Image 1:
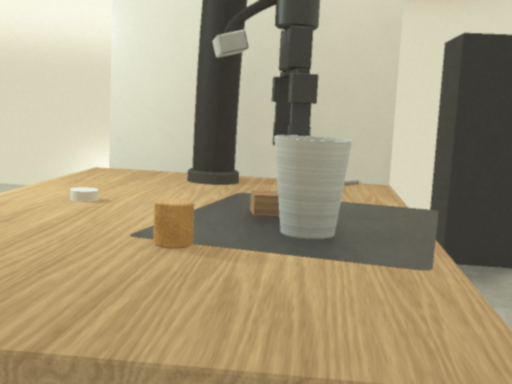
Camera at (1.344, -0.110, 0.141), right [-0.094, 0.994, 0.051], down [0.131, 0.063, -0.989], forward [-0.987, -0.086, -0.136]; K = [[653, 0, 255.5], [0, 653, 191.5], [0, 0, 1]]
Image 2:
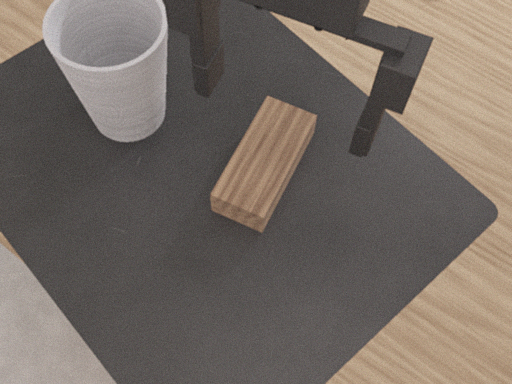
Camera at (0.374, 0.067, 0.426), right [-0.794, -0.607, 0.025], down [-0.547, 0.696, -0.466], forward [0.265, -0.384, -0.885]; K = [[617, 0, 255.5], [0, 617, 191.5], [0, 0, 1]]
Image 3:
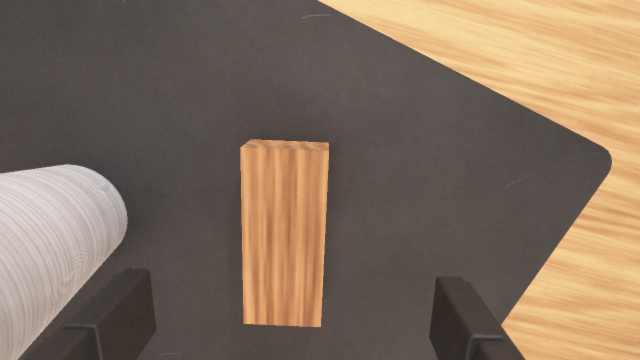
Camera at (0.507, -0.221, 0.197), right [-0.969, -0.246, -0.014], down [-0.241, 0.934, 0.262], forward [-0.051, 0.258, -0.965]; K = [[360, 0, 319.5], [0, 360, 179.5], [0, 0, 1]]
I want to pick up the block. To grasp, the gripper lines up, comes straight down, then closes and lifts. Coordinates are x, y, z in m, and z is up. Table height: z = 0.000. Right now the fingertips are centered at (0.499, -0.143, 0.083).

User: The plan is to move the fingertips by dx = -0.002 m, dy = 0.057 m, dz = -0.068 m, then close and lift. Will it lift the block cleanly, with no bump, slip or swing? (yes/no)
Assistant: yes

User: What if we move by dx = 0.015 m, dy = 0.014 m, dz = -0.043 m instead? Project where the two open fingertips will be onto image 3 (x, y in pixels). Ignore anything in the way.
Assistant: (159, 267) and (367, 272)

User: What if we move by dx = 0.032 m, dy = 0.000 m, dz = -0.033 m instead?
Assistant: (117, 242) and (343, 247)

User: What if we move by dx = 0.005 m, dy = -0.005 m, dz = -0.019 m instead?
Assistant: (165, 259) and (411, 265)

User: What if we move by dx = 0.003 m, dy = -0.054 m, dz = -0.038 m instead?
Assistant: (204, 140) and (440, 145)

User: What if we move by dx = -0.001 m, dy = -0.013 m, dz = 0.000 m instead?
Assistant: (160, 269) and (445, 276)

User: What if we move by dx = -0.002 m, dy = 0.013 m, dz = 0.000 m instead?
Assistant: (153, 332) and (424, 339)

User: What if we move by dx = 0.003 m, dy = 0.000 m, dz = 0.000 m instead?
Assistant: (144, 298) and (423, 305)
